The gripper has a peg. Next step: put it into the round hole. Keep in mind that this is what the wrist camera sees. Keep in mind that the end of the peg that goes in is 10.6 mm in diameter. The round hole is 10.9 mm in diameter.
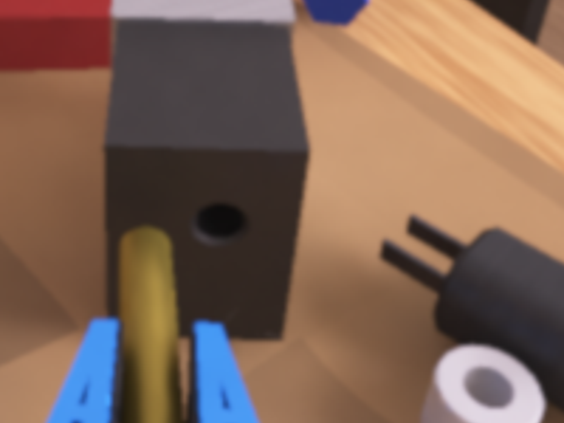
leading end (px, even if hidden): (144, 246)
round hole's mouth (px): (220, 224)
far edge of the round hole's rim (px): (219, 242)
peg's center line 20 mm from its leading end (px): (148, 313)
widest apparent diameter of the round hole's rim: 49 px
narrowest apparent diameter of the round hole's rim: 35 px
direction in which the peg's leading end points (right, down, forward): [-0.04, -0.46, 0.89]
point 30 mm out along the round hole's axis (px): (225, 335)
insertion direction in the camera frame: [0.02, -0.56, 0.83]
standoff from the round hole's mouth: 9.5 mm
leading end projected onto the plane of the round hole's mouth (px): (146, 214)

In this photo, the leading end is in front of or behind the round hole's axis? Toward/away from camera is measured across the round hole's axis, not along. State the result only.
in front

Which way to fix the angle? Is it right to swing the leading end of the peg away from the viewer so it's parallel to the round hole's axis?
no

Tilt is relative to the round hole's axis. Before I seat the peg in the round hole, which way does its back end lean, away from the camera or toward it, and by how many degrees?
Toward the camera, by 7 degrees.

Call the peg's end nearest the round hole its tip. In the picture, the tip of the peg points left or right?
left
